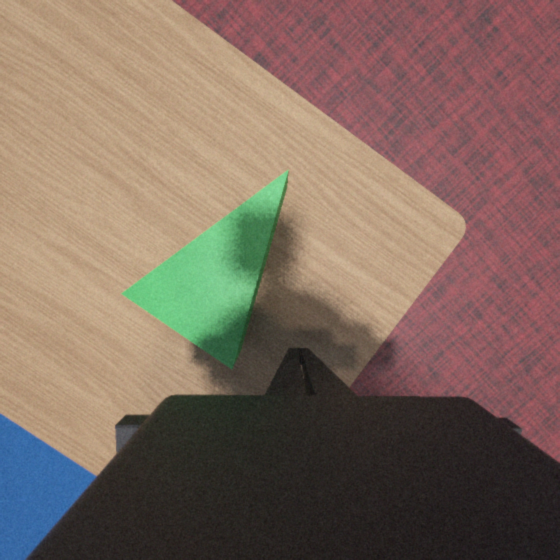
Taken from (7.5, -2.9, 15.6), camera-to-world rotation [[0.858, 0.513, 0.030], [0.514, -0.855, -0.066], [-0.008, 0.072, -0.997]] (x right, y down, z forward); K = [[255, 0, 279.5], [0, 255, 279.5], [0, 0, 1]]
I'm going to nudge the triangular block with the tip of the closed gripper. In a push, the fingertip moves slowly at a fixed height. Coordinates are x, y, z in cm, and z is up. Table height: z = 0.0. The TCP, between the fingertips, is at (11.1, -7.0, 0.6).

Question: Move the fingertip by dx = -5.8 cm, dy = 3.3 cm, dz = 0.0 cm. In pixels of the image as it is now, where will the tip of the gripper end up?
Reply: (242, 253)

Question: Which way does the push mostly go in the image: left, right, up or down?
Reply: up

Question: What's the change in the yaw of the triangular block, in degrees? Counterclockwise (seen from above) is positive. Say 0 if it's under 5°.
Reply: 21

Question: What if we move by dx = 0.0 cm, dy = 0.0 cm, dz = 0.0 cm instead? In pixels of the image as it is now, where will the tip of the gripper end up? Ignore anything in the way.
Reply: (297, 350)

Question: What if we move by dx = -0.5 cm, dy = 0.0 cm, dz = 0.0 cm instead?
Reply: (291, 346)

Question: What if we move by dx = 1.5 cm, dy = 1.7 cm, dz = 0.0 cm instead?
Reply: (334, 340)
